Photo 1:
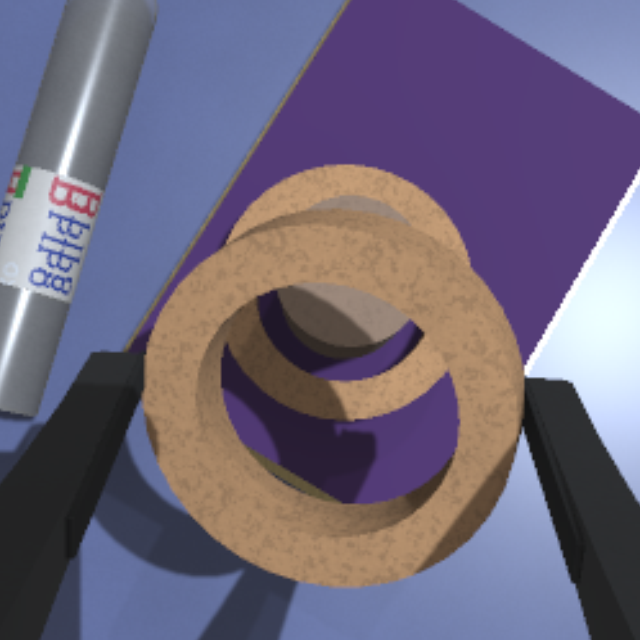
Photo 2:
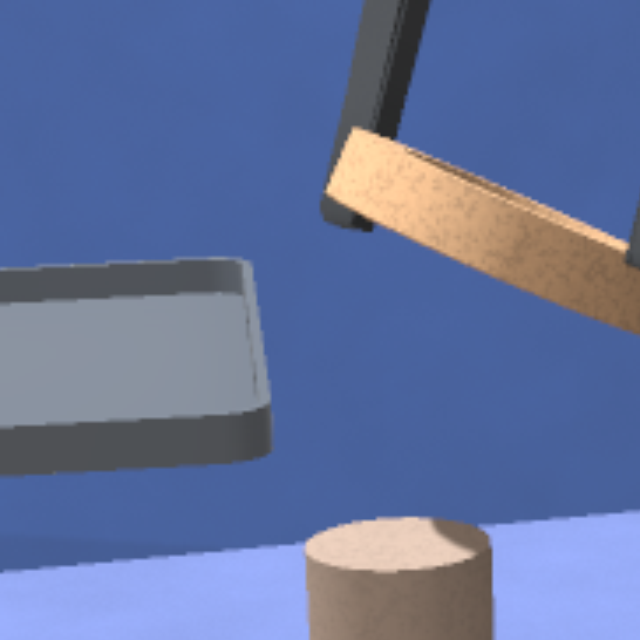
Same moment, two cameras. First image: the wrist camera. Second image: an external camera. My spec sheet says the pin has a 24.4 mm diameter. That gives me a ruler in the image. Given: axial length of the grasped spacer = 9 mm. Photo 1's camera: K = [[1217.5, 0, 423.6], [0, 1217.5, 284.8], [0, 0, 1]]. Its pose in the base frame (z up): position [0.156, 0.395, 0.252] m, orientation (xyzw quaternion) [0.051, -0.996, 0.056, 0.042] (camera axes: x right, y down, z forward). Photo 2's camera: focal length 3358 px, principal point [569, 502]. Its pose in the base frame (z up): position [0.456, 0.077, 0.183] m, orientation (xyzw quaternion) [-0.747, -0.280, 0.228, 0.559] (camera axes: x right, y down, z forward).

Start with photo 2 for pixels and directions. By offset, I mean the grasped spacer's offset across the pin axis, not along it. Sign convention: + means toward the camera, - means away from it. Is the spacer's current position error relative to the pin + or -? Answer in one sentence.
The error is -.
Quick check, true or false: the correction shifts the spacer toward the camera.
True
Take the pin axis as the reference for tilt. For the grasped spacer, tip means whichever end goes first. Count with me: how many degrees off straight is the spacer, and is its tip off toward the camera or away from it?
8 degrees, toward the camera.
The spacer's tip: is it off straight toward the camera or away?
Toward, by 8°.
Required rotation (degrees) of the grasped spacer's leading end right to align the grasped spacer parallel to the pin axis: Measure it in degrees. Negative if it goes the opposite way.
+26
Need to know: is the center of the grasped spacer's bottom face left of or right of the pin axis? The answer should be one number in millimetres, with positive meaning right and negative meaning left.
+13.7
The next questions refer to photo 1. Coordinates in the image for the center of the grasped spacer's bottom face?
[343, 387]
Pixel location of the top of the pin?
[351, 270]
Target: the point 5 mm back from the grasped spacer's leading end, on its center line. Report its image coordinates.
[333, 400]
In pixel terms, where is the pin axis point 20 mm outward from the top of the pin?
[355, 253]
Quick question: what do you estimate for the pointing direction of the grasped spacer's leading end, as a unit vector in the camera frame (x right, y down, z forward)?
[0.18, -0.27, 0.95]
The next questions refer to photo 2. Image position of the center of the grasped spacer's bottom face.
[491, 265]
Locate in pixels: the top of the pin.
[397, 543]
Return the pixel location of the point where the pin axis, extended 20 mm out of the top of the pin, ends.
[391, 395]
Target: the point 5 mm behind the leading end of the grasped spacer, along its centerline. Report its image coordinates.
[506, 230]
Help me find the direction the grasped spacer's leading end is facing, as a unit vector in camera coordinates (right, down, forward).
[-0.40, 0.91, 0.11]
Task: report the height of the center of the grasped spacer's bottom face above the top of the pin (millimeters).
33.7
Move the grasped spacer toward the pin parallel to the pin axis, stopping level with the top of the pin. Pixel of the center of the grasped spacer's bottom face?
[500, 510]
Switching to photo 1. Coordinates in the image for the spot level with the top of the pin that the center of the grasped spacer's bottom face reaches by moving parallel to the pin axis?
[338, 392]
